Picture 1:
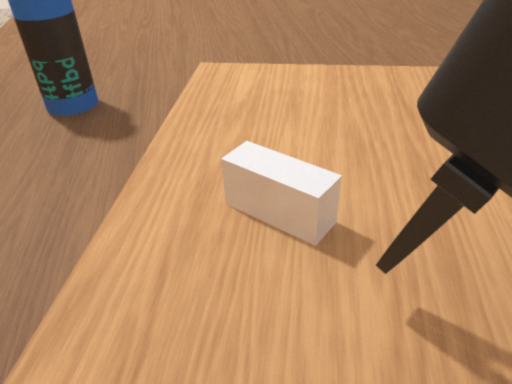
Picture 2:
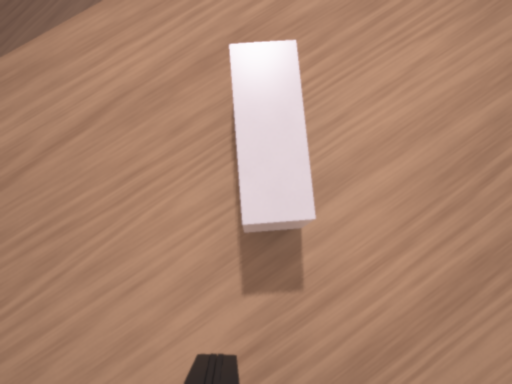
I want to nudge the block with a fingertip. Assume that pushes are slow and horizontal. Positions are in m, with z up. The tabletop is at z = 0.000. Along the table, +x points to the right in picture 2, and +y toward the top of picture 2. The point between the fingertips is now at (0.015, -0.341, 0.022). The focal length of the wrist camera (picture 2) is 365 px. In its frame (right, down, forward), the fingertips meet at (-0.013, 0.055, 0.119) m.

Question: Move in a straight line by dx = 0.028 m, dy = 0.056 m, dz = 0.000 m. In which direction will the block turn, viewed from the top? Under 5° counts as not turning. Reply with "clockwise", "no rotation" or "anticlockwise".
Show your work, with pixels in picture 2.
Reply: The push goes from (217, 360) to (298, 192).
In picture 2, it goes mostly up.
The center of mass is at (268, 143). Projected to the push's height, it's at (269, 138).
The push's line passes right of the center of mass.
Pushing up, right of the center of mass, turns it counterclockwise.
Answer: anticlockwise
